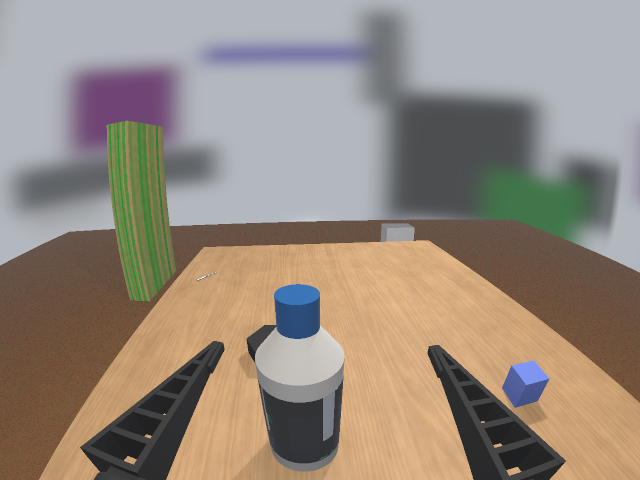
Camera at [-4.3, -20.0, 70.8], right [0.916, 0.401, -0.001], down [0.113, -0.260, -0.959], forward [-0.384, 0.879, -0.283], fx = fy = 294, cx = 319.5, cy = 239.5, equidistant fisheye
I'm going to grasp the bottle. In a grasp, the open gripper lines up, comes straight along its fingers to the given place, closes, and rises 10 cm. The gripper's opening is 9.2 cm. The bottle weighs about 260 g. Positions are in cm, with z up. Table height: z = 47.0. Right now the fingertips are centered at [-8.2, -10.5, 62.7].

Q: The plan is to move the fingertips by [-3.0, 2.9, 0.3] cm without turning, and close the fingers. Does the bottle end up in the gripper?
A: No.

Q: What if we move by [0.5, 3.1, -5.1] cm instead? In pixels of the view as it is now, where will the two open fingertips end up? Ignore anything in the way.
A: [277, 386] and [425, 385]

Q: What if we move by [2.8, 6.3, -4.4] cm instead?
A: [331, 358] and [463, 352]

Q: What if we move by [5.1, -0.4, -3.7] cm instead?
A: [324, 441] and [506, 421]

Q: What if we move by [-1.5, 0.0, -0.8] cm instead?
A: [204, 349] and [393, 357]

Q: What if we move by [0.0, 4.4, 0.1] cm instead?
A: [273, 303] and [434, 303]

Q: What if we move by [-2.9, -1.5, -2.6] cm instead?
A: [173, 381] and [352, 398]

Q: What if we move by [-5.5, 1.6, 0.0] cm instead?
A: [174, 303] and [328, 311]
